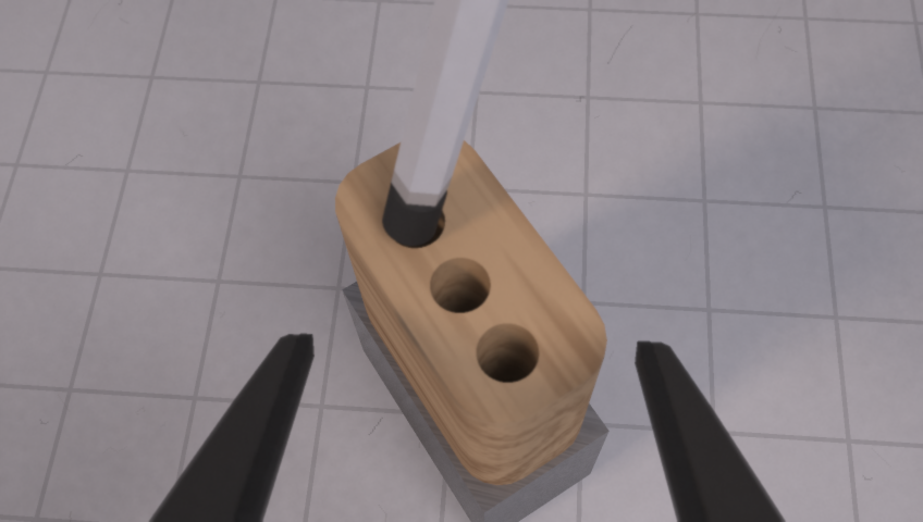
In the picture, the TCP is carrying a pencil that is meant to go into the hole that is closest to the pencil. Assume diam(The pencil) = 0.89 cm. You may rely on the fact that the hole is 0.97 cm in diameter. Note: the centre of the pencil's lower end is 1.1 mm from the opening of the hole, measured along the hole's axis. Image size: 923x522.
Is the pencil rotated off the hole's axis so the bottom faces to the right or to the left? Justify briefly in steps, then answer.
Bottom at (408,226)
30 mm back along its center line: (444,99)
If it were straight, that would be at (390,123)
The difference has a component of 56.9 px to the right
At about 7.4 px/mm, that's 56.9 / 7.4 = 7.7 mm
Its back end leans asin(7.7 / 30) = 15° that way, so its bottom points to the left
Final answer: left
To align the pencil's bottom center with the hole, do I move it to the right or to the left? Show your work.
Bottom at (408,226), hole at (416,221)
Gap along the axis ≈ 1.1 mm
Pushed straight in, it lands at (408,229)
Its miss has a component of 8.3 px to the left
Scale that way ≈ 6.11 px/mm
Offset = 8.3 / 6.11 = 1.4 mm
Final answer: right
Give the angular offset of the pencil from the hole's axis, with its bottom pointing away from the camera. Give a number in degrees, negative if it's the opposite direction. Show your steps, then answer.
Bottom at (408,226)
30 mm back along its center line: (444,99)
If it were straight, that would be at (390,123)
The difference has a component of 21.1 px further from the camera
At about 6.17 px/mm, that's 21.1 / 6.17 = 3.4 mm
Its back end leans asin(3.4 / 30) = 7° that way, so its bottom points nearer to the camera
Final answer: -7
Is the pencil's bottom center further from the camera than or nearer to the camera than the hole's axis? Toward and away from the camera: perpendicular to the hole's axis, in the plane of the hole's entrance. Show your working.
Bottom at (408,226), hole at (416,221)
Gap along the axis ≈ 1.1 mm
Pushed straight in, it lands at (408,229)
Its miss has a component of 6.7 px nearer to the camera
Scale that way ≈ 5.4 px/mm
Offset = 6.7 / 5.4 = 1.2 mm
Final answer: nearer
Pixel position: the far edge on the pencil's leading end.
(405,209)
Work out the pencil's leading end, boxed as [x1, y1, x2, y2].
[387, 209, 428, 244]
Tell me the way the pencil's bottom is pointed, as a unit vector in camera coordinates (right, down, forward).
[-0.21, 0.55, 0.81]
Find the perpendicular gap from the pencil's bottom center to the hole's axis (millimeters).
1.8
